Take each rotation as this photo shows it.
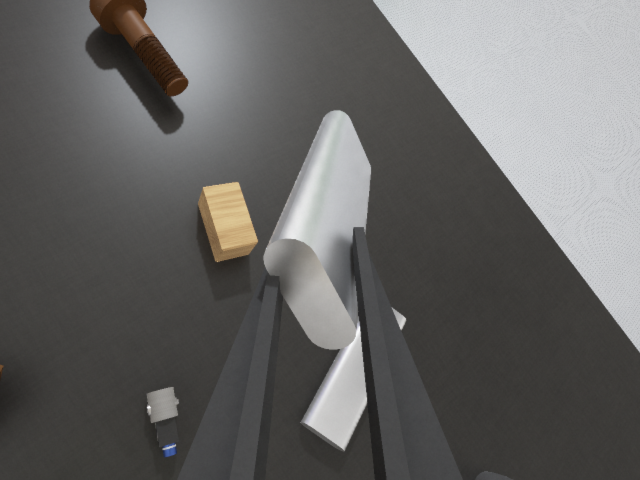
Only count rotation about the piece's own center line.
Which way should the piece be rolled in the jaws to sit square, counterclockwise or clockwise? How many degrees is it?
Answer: 25 degrees clockwise
